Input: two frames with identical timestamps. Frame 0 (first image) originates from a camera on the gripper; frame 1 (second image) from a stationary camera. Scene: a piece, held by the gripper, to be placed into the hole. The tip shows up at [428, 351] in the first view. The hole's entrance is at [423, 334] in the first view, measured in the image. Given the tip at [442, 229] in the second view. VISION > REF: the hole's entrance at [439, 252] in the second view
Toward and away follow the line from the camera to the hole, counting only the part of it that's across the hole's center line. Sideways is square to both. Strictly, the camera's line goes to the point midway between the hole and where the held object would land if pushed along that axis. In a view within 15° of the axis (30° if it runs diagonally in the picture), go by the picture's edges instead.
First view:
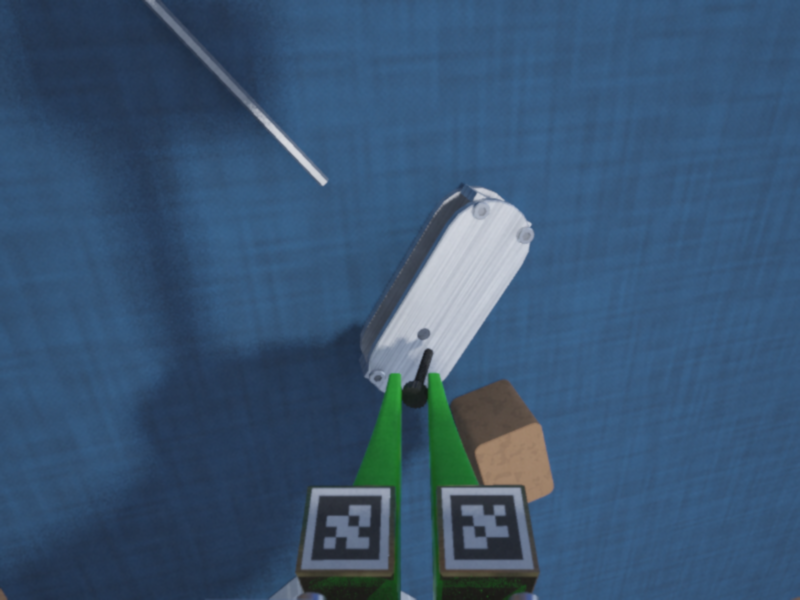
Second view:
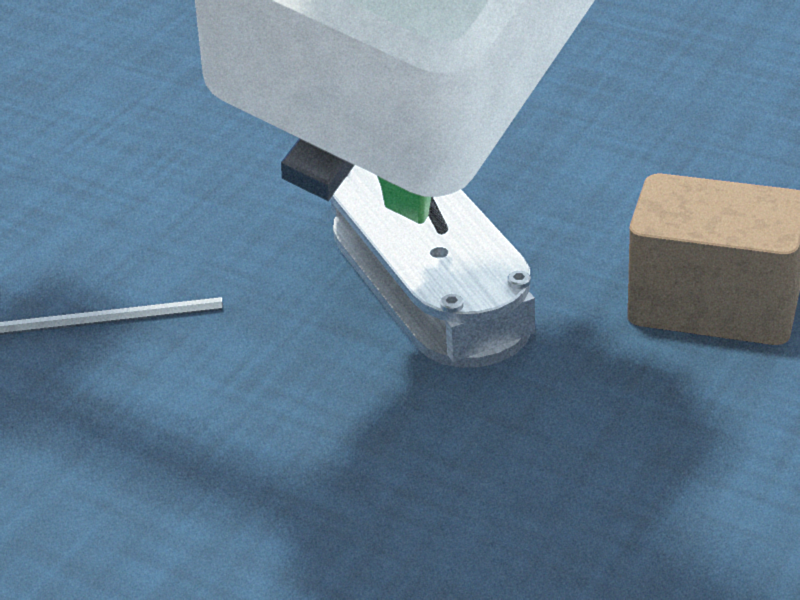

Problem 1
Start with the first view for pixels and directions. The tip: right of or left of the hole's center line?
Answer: left
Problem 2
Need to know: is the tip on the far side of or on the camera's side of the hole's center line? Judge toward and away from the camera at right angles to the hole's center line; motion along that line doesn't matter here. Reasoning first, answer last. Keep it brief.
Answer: The first view: tip at [428, 351], hole at [423, 334]
The second view: tip at [442, 229], hole at [439, 252]
Let g be the gap along the axis, d the offset away from the first view's camera, and s the offset to the right in the first view
s ≈ -1.2 mm
In the first view it looks 5.3 mm out along the axis: 0.57 g + 0.82 d + 0.01 s = 5.3
In the second view it looks 5.2 mm out along the axis: 0.8 g - 0.1 d + 0.59 s = 5.2
Solving: g = 7.5 mm, d = 1.2 mm
=> far side
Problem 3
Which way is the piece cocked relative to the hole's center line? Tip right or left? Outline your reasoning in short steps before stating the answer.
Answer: Tip at [428, 351]
20 mm back along its center line: [414, 394]
If it were straight, that would be at [450, 392]
The difference has a component of 32.7 px left
At about 3.79 px/mm, that's 32.7 / 3.79 = 8.6 mm
Its back end leans asin(8.6 / 20) = 25° that way, so its tip points right
=> right
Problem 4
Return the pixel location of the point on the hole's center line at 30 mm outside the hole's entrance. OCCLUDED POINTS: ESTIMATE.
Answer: [455, 392]
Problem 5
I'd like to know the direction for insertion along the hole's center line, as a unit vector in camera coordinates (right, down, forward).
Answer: [-0.24, -0.45, 0.86]
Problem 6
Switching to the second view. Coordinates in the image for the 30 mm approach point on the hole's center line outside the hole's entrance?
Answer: [433, 142]
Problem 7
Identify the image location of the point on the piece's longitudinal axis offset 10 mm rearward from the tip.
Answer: [431, 208]
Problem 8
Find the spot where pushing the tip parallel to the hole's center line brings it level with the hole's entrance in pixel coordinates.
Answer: [443, 255]
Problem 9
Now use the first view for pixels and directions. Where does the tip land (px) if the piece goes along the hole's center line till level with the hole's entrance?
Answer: [422, 339]
